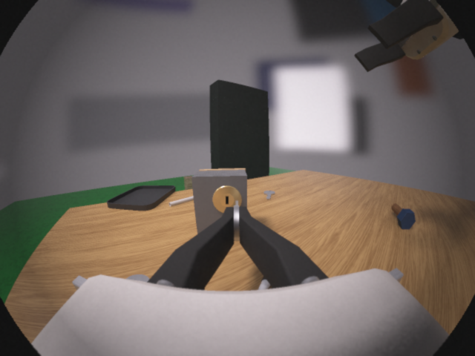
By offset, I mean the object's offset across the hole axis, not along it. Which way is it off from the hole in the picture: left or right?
Right
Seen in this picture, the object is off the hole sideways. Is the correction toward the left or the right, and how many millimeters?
Toward the left, 10.0 mm
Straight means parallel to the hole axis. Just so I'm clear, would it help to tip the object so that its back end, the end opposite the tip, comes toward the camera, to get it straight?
No
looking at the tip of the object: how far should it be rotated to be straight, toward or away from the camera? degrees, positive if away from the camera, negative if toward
-2°
